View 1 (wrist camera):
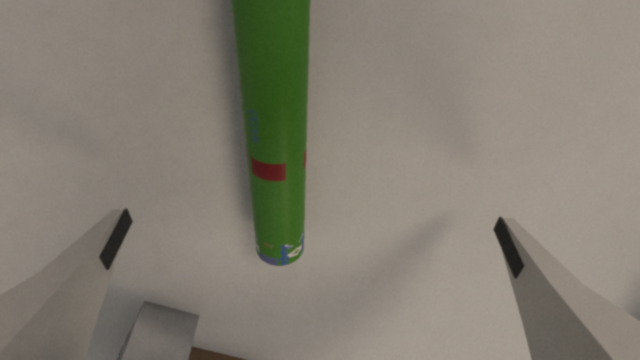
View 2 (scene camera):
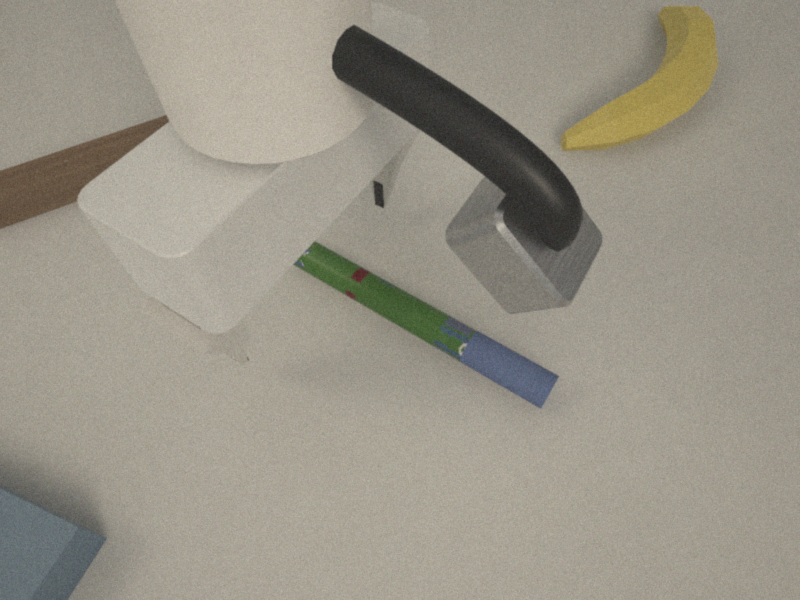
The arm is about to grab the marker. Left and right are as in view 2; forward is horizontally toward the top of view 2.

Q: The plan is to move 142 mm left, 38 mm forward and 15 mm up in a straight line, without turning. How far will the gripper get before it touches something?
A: All the way
